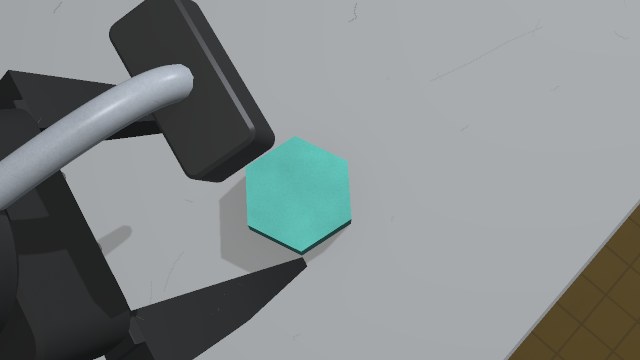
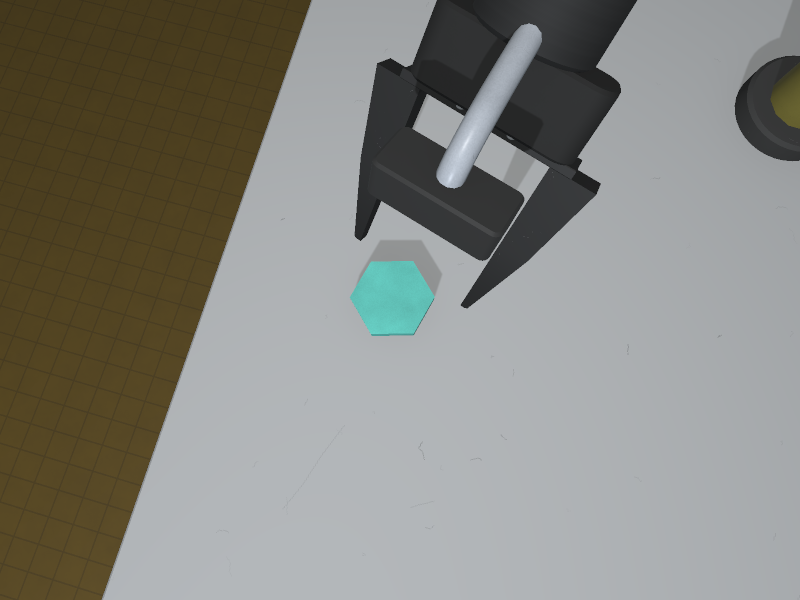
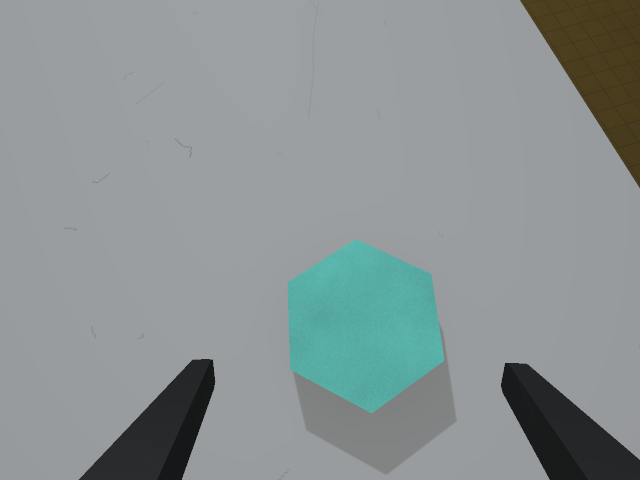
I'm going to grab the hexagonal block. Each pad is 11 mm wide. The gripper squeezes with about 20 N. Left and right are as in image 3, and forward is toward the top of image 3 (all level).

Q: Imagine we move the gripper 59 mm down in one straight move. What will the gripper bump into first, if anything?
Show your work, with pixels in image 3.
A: Path of the gripper's tip: (357, 372) to (347, 376)
Height above the table: 46 mm to -14 mm
After 45 mm, a finger hits the table at (457, 385).
Answer: The table

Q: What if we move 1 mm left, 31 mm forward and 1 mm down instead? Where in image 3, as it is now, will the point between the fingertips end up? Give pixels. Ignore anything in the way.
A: (350, 274)

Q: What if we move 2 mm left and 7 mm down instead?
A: (351, 373)

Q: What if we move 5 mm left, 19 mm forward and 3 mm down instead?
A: (340, 313)

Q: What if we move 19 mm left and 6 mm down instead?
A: (296, 373)

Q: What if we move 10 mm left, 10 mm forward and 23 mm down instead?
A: (324, 346)

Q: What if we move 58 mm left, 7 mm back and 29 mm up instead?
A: (122, 399)

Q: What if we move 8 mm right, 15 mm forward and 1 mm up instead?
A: (382, 322)
